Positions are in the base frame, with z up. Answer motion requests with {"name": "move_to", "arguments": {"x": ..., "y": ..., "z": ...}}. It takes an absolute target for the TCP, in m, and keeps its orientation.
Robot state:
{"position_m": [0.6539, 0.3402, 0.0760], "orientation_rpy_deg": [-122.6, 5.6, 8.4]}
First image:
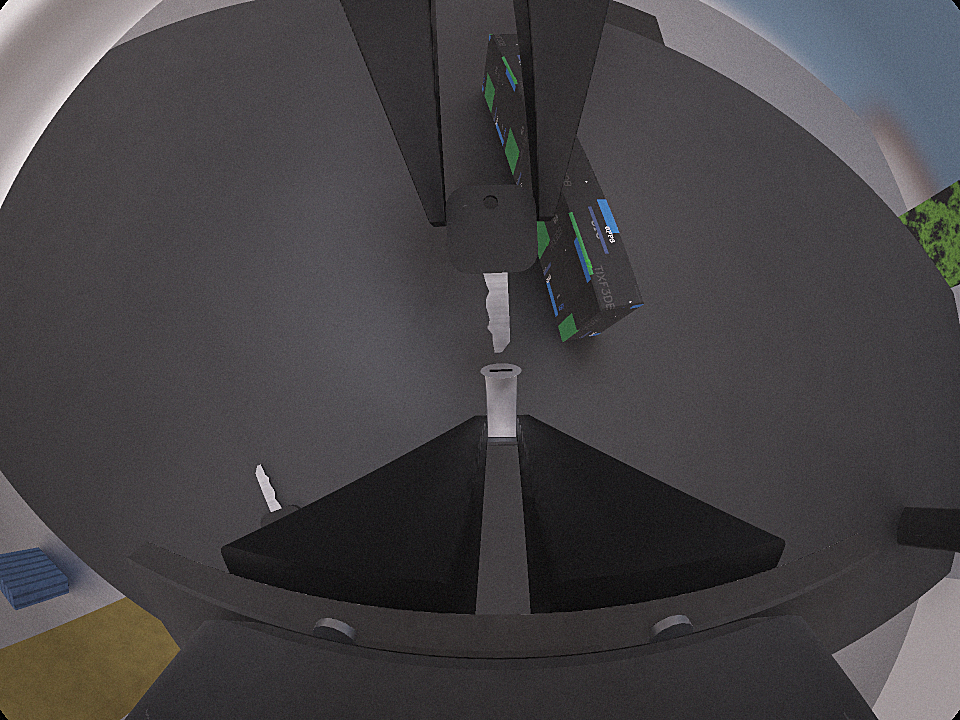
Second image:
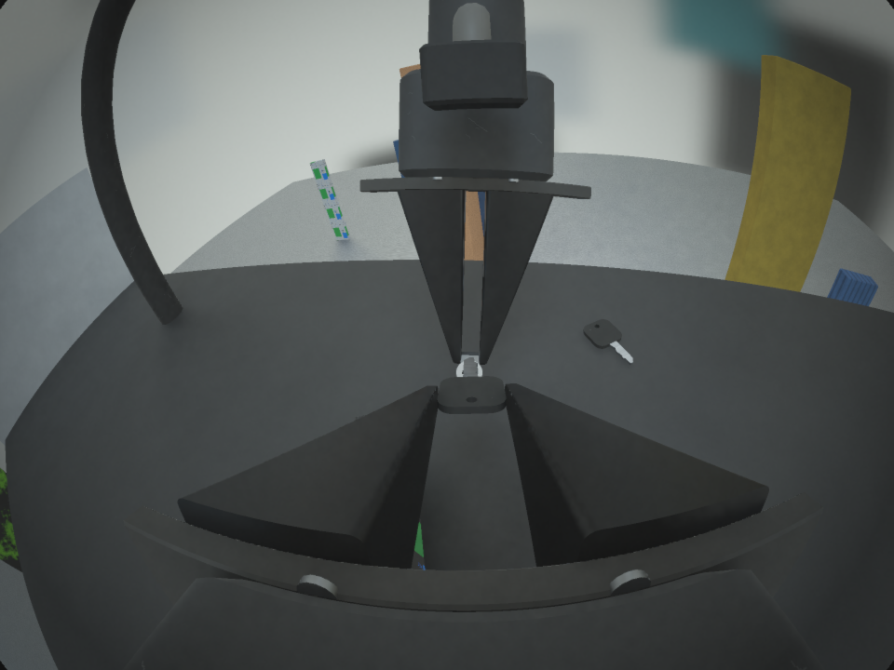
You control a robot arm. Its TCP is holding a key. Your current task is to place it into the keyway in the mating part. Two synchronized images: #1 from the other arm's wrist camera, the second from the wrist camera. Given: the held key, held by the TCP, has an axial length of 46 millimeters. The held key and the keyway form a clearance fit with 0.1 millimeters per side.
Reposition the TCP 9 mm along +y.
{"name": "move_to", "arguments": {"x": 0.6539, "y": 0.3492, "z": 0.0760}}
